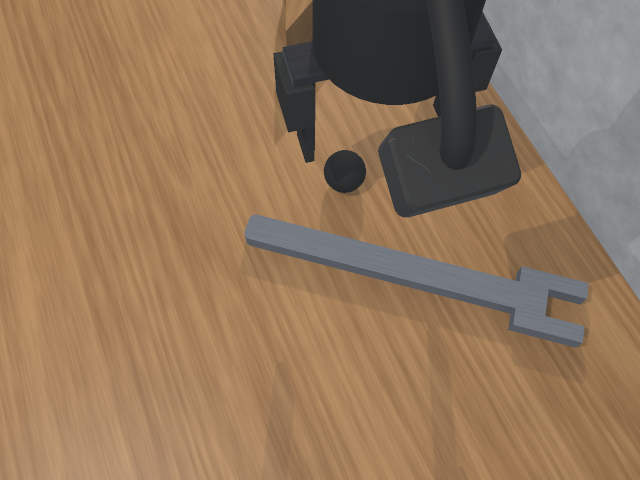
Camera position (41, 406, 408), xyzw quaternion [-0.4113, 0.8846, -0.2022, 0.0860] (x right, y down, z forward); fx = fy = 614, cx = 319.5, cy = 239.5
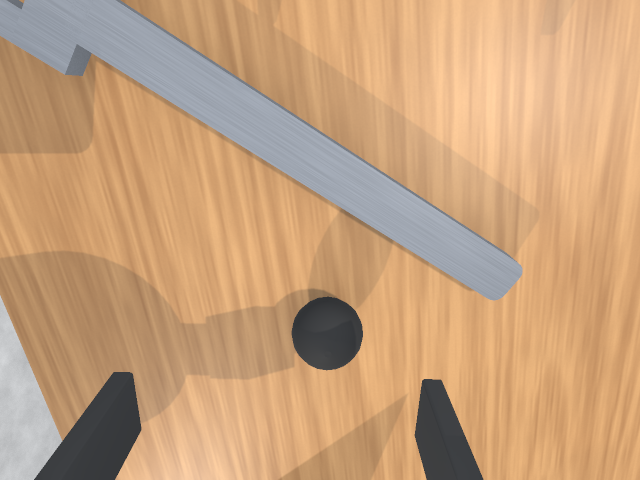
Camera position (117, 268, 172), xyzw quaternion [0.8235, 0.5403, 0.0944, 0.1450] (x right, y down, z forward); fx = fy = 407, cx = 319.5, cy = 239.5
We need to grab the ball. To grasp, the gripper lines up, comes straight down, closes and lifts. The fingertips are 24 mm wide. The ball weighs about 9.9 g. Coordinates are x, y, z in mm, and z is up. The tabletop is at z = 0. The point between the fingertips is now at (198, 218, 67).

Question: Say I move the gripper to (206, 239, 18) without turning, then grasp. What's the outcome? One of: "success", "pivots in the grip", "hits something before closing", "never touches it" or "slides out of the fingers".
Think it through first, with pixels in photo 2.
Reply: Open fingertips: (237, 318) and (443, 323)
Their height above the table: 18 mm
Way in: clear.
The fingers overlap it by 14 mm from their tips.
Width at the pads: 30 mm
Once gripped, the pads press on it about 10° from head-on.
Weight: about 9.9 g
Center of mass: (327, 332), 5 mm horizontally from the middle of where it's gripped
The pads can hold that.
Answer: success

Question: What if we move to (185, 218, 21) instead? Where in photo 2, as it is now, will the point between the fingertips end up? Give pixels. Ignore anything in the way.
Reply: (275, 300)

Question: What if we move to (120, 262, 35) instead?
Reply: (307, 110)

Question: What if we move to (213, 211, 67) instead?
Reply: (279, 443)

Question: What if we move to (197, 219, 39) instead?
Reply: (287, 349)
